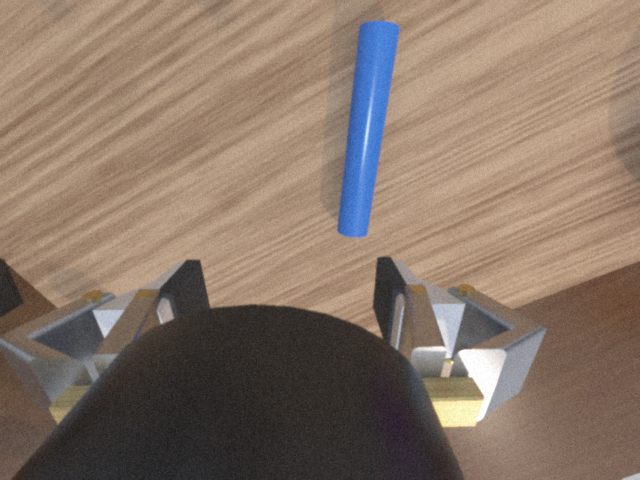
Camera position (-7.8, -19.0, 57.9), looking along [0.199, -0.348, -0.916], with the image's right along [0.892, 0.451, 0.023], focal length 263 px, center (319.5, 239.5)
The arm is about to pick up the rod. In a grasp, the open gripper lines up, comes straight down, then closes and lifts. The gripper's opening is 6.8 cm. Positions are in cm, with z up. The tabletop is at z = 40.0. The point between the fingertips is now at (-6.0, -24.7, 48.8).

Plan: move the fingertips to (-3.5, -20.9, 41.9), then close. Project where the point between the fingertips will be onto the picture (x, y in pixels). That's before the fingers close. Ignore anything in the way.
(361, 189)

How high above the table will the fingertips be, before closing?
1.9 cm

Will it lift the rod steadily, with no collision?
No.

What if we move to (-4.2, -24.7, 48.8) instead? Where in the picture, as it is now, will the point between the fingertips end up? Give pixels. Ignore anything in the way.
(330, 300)

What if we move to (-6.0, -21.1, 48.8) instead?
(332, 207)

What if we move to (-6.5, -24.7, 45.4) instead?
(286, 244)

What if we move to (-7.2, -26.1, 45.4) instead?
(264, 259)

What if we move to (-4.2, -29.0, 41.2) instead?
(296, 280)

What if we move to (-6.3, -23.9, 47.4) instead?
(295, 249)

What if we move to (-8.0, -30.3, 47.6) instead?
(210, 339)

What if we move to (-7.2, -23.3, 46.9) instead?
(280, 226)
